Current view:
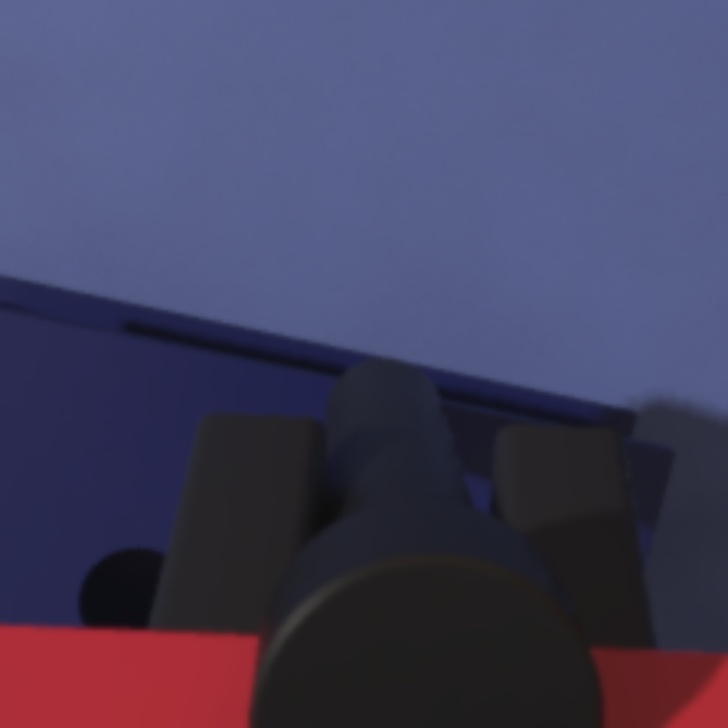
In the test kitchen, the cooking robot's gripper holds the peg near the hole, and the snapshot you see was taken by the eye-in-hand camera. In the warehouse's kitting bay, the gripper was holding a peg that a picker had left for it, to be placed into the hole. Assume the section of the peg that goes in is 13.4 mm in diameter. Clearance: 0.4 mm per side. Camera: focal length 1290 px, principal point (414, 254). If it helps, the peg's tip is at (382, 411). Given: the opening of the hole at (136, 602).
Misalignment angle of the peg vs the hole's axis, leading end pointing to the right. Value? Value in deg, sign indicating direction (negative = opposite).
1.6
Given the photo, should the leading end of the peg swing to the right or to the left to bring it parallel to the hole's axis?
left
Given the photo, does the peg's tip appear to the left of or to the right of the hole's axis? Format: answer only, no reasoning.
right
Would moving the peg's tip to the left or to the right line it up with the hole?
left
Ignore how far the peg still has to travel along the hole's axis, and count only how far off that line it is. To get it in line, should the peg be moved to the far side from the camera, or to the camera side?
To the far side from the camera, 29.1 mm.
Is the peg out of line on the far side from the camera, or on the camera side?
On the camera side, 29.1 mm.
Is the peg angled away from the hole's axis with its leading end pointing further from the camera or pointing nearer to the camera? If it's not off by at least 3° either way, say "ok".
ok
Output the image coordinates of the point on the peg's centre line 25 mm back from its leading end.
(392, 479)
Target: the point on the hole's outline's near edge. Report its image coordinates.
(141, 547)
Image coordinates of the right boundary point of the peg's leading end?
(426, 414)
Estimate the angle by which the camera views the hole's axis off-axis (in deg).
23.7
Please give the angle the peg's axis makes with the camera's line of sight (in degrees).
15.4
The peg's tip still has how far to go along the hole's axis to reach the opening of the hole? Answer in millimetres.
9.4 mm
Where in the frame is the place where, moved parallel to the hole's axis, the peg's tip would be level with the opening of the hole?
(377, 391)
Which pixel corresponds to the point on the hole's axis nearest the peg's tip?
(127, 635)
